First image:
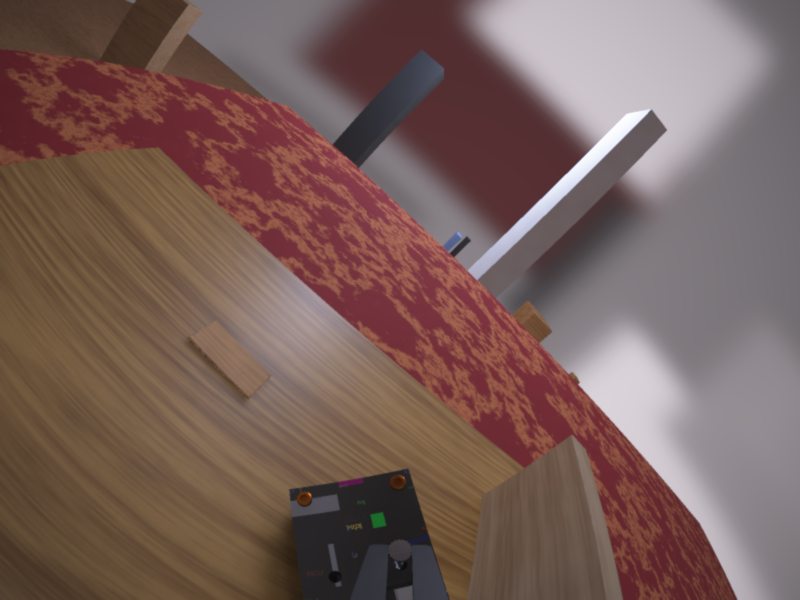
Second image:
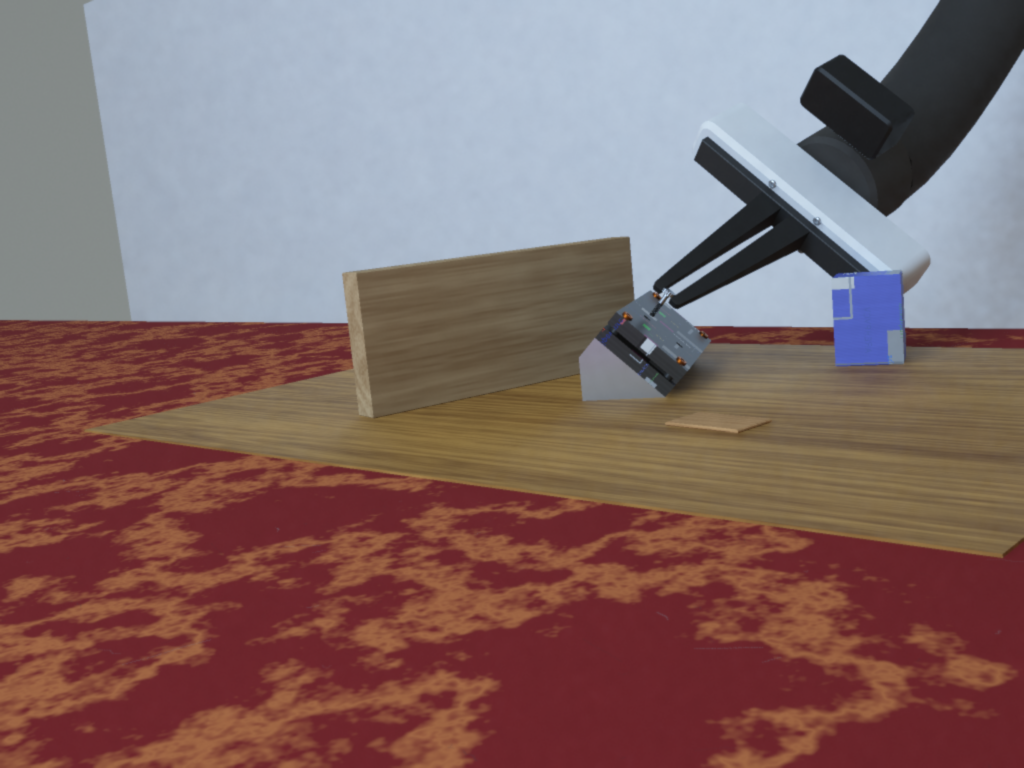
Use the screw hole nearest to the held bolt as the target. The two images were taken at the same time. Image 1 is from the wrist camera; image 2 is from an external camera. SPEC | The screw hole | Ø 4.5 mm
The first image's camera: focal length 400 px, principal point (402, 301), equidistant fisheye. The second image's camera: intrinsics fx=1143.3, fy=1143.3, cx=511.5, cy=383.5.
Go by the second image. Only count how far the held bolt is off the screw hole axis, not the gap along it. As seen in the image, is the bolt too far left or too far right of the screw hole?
Too far right
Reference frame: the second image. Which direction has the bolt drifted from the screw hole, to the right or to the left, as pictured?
It has drifted to the right.
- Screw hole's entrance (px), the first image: (400, 564)
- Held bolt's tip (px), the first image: (398, 564)
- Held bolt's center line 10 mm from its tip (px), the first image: (399, 556)
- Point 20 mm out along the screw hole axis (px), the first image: (401, 549)
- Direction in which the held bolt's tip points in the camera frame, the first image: [-0.05, 0.81, 0.59]
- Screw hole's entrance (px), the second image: (647, 317)
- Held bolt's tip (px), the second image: (651, 315)
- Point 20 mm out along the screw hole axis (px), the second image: (670, 289)
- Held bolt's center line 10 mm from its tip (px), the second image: (662, 300)
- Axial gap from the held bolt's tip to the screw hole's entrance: 2 mm
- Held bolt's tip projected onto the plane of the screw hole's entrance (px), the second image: (648, 319)
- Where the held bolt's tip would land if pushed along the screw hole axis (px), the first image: (398, 566)
